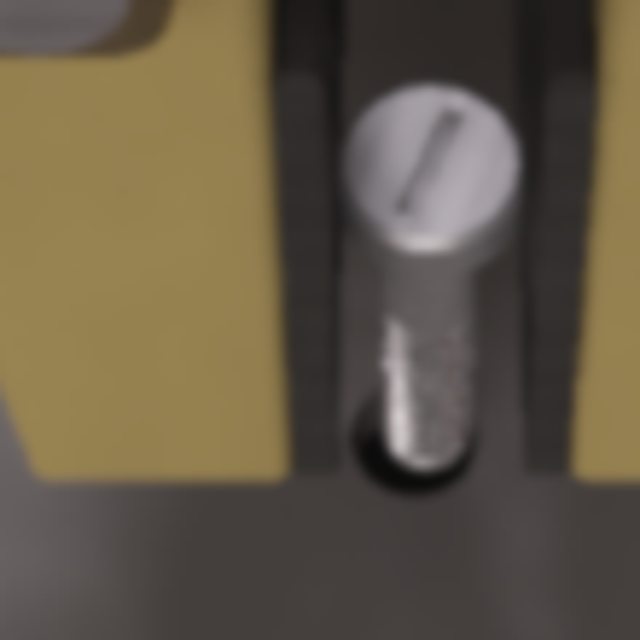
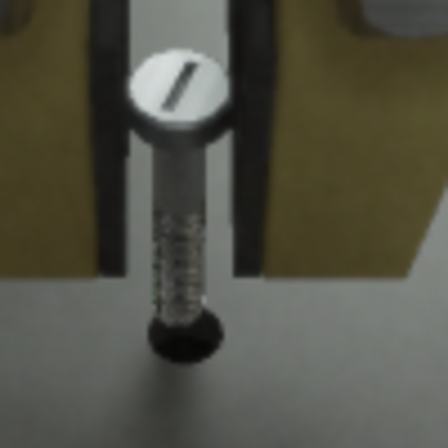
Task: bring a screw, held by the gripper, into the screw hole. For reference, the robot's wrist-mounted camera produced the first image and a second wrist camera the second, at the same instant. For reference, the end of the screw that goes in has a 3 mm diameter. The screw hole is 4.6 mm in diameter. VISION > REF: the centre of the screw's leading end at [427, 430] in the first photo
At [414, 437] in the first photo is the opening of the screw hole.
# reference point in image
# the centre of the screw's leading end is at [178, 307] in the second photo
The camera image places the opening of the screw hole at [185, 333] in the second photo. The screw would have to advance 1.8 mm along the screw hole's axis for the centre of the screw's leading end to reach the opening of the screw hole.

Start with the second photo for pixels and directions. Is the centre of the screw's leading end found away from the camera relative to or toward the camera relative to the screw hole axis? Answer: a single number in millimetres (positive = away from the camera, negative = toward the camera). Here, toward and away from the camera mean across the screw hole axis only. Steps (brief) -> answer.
The second photo: tip at [178, 307], screw hole at [185, 333]
The first photo: tip at [427, 430], screw hole at [414, 437]
Let g be the gap along the axis, d the offset away from the second photo's camera, and s the offset to the right in the second photo
s ≈ -0.4 mm
In the second photo it looks 1.5 mm out along the axis: 0.6 g + 0.8 d = 1.5
In the first photo it looks 0.3 mm out along the axis: 0.42 g - 0.91 d + 0.01 s = 0.3
Solving: g = 1.8 mm, d = 0.5 mm
Answer: 0.5
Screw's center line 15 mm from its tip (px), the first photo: [429, 223]
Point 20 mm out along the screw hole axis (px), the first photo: [415, 156]
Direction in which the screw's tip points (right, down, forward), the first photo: [0.00, 0.46, 0.89]
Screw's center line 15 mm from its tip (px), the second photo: [179, 136]
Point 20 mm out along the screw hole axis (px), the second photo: [188, 102]
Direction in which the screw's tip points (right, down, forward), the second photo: [0.00, 0.66, 0.75]
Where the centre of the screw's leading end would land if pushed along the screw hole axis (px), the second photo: [178, 326]
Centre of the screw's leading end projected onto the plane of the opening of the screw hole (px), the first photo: [426, 452]
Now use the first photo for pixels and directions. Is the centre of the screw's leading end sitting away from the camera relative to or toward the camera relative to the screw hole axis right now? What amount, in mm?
Toward, 0.6 mm
